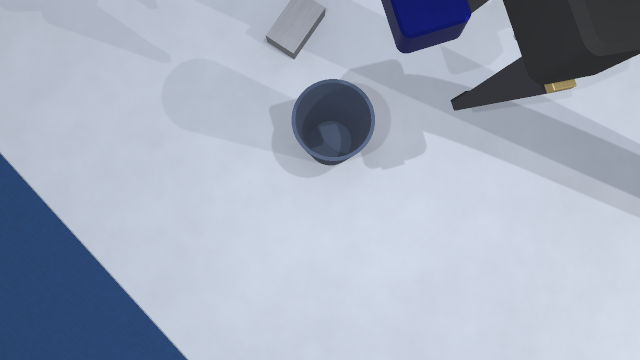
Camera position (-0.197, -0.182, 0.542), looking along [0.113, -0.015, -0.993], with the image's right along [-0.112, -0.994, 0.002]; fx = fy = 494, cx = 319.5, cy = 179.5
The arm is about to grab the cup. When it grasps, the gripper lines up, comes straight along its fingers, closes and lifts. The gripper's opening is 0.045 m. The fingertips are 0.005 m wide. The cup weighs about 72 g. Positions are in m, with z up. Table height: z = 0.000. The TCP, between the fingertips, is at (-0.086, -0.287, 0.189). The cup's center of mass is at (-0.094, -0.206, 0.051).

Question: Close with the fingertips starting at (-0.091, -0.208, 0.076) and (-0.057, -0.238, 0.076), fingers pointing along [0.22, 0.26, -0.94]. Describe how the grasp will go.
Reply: It's held firmly, and lifts cleanly.
